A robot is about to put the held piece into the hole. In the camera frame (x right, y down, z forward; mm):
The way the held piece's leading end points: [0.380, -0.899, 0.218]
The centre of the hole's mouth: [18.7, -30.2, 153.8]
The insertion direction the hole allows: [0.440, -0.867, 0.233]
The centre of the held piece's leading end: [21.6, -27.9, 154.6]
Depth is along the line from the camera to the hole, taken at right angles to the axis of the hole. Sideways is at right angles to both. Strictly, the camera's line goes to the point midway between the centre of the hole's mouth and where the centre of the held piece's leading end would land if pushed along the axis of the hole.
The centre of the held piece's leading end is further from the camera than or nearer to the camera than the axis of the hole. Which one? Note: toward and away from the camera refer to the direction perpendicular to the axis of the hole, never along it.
Further

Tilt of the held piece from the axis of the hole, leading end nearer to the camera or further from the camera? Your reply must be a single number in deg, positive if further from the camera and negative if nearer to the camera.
-1

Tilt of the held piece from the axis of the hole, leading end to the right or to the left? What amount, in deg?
Left, 4 degrees

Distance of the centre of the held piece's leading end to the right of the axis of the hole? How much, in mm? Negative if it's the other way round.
4
